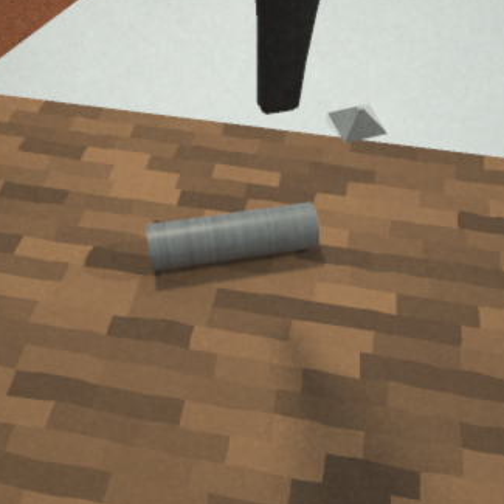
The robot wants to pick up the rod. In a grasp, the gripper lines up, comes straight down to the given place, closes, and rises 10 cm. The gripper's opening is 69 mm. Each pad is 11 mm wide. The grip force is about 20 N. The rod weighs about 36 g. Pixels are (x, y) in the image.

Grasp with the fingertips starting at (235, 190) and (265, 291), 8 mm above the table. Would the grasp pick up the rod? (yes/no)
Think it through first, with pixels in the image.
Way in: clear.
The fingers overlap it by 16 mm from their tips.
Width at the pads: 24 mm
Once gripped, the pads press on it head-on.
Weight: about 36 g
Center of mass: (233, 236), 9 mm horizontally from the middle of where it's gripped
The pads can hold that.
Answer: yes
